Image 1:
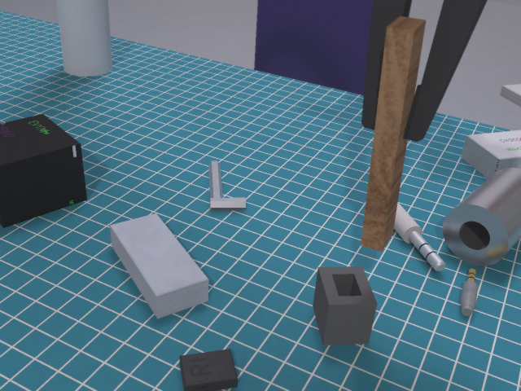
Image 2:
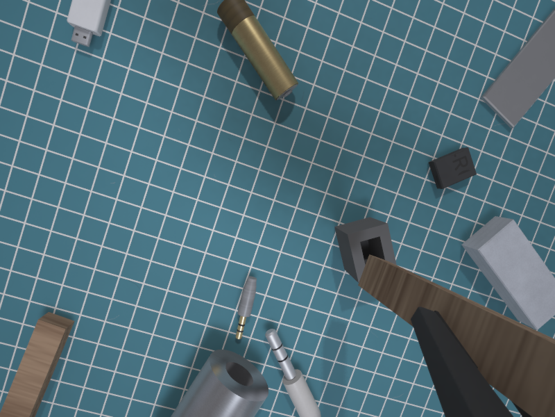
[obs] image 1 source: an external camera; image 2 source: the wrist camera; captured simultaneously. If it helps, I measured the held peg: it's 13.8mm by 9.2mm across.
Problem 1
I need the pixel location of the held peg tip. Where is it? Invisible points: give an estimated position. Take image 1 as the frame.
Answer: (376, 239)
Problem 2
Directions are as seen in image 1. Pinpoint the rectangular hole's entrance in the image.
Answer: (346, 284)
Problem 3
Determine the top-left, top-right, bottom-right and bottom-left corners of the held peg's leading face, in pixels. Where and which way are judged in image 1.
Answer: (372, 228), (392, 234), (381, 252), (360, 245)
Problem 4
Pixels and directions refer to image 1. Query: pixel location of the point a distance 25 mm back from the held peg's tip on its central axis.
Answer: (383, 189)
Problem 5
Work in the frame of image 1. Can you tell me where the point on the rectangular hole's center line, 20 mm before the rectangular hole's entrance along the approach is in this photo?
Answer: (352, 248)
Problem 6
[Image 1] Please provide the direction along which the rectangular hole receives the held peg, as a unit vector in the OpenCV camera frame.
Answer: [-0.06, 0.85, 0.52]
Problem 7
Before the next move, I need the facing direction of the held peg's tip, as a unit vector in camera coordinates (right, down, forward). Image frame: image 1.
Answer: [0.00, 0.84, 0.55]
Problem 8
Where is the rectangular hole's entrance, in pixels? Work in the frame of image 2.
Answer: (373, 253)
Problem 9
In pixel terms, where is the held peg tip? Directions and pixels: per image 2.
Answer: (373, 273)
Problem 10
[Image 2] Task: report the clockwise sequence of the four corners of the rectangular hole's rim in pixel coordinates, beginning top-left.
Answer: (360, 241), (379, 236), (386, 264), (366, 270)
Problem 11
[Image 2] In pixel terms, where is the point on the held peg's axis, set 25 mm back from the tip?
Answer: (404, 291)
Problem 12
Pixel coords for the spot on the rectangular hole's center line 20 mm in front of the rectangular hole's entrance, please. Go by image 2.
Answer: (390, 264)
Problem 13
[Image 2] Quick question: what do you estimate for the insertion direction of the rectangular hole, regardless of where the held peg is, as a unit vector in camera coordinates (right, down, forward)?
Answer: [-0.10, -0.11, 0.99]
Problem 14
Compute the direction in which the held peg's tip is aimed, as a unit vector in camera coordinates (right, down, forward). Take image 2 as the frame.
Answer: [-0.15, -0.07, 0.99]
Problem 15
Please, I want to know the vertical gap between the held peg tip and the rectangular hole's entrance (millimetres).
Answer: 24
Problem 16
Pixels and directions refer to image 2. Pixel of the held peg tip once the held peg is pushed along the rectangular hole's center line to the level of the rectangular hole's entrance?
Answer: (354, 258)
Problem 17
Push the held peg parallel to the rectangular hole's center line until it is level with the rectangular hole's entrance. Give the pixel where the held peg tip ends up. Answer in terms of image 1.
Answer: (368, 284)
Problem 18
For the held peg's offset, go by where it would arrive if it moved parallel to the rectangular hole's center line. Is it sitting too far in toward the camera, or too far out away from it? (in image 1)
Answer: Too far out away from it
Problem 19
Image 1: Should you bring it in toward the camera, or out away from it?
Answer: In toward the camera
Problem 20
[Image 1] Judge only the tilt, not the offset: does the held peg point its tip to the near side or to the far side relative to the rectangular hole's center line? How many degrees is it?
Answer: 2.3° to the far side
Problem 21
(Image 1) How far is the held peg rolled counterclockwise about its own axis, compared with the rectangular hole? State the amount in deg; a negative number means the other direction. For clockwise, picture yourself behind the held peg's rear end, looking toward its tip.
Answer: -34.9
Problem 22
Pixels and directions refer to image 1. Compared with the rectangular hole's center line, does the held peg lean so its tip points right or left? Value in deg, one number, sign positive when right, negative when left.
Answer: +2.7
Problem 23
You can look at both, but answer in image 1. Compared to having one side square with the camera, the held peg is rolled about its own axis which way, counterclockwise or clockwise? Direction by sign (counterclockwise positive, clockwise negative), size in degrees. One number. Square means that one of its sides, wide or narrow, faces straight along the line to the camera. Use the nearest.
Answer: -15.1
